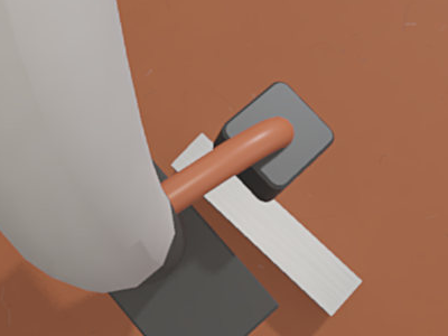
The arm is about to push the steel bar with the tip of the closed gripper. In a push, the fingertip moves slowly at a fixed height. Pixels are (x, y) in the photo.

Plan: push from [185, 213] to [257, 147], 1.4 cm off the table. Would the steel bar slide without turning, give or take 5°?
No
